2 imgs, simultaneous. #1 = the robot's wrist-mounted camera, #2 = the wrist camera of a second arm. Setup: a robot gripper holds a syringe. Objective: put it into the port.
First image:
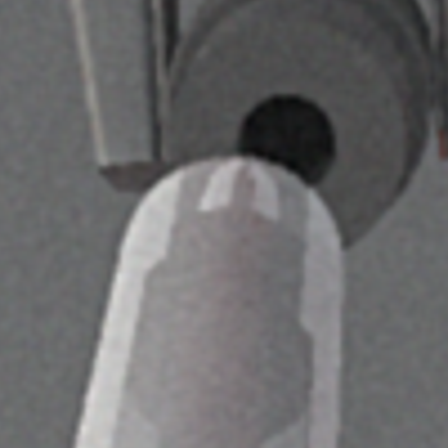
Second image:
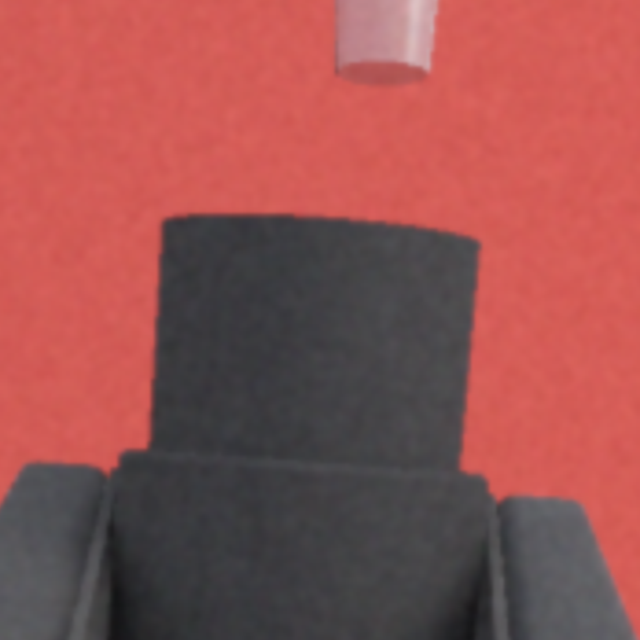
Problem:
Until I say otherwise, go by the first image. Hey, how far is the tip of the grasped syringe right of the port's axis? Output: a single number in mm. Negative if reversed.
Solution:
-2.2
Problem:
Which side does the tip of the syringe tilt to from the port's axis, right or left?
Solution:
Left
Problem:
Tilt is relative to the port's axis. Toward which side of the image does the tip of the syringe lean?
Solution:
Left
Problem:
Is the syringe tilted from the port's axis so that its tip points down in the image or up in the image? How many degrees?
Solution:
Up, 5 deg
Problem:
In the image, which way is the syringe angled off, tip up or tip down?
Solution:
Tip up
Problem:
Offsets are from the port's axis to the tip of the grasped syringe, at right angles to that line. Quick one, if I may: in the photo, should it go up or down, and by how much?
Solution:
Up, 1.6 mm
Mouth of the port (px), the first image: (286, 145)
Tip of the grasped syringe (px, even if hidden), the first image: (241, 196)
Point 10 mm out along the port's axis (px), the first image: (274, 180)
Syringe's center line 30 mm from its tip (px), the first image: (217, 378)
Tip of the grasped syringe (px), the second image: (381, 73)
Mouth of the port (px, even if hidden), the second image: (320, 233)
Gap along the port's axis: 7.8 mm
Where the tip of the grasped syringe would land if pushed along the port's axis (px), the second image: (368, 239)
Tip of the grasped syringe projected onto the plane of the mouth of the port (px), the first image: (251, 169)
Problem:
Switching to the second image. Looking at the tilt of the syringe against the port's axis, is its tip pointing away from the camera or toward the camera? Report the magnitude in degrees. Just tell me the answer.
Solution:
Toward, 6 deg
